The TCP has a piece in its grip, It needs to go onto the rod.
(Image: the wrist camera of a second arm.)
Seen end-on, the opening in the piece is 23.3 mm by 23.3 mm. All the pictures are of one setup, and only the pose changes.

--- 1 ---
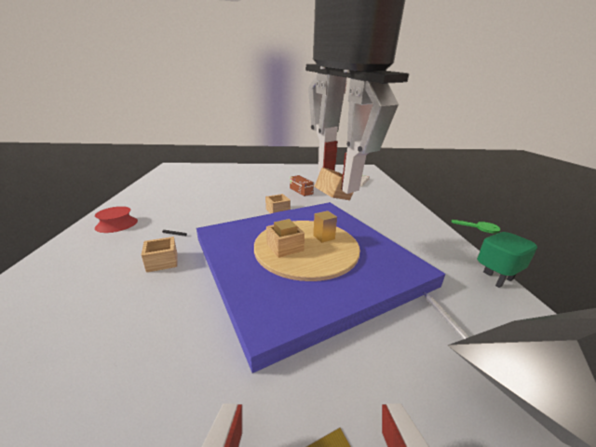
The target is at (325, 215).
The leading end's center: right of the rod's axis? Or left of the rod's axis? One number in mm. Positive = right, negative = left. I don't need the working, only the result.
4.7
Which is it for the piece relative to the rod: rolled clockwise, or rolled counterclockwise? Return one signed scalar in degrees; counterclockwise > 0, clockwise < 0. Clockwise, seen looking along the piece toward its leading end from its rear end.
9
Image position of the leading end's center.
(332, 193)
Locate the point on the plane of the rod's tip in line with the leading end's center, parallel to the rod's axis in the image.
(330, 214)

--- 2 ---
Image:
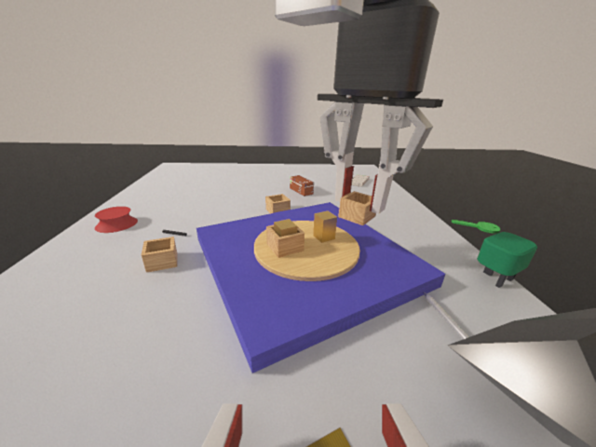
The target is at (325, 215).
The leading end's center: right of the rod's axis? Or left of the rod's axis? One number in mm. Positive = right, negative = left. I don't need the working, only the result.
33.8
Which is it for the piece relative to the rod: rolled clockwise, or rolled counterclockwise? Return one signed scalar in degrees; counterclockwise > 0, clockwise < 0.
22
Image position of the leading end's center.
(357, 216)
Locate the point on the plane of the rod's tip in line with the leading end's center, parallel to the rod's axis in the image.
(357, 218)

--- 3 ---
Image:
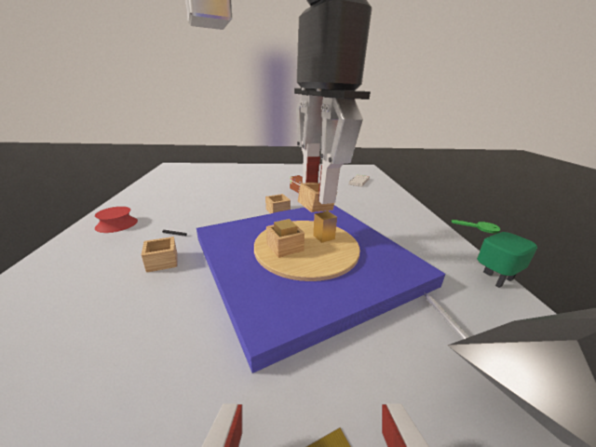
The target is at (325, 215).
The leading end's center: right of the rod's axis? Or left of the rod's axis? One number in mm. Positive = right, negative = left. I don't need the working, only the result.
-12.8
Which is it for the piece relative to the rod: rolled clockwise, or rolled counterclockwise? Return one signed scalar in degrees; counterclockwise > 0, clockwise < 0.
3
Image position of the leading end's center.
(315, 205)
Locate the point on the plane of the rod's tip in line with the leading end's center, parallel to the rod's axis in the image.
(314, 210)

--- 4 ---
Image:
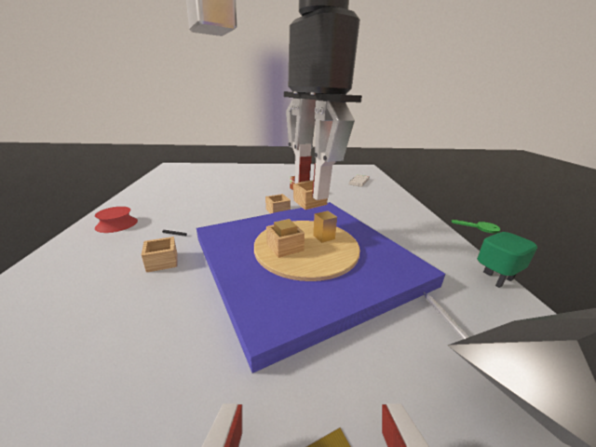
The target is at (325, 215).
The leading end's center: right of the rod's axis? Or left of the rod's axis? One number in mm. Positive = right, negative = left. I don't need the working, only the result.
-18.8
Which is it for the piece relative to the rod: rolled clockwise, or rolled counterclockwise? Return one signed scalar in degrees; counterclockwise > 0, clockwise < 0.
0
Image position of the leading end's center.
(310, 202)
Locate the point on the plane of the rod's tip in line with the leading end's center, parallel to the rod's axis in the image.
(310, 204)

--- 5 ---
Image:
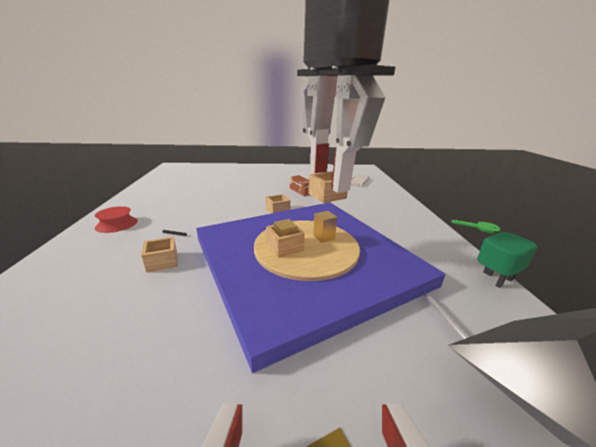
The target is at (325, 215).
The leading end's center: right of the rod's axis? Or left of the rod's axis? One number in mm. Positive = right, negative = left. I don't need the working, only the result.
0.0
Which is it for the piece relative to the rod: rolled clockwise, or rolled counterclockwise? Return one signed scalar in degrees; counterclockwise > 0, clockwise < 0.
0
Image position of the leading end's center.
(327, 196)
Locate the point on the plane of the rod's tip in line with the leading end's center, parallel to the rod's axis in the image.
(325, 215)

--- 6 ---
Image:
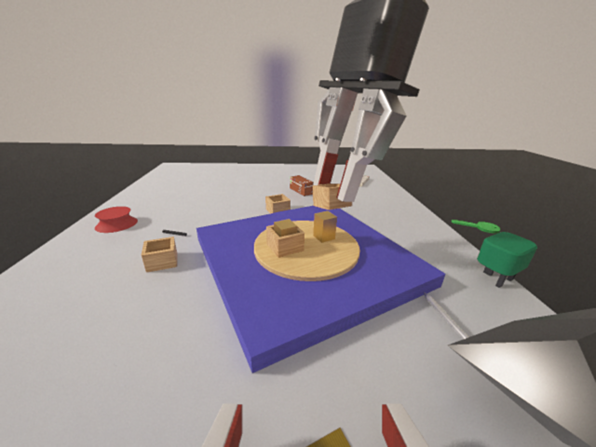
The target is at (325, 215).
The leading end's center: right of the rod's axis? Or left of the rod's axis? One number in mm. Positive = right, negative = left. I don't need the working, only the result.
6.2
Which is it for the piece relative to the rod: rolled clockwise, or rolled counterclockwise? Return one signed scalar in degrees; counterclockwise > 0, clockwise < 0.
1
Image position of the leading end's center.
(332, 205)
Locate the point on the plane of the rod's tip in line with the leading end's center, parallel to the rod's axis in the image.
(331, 217)
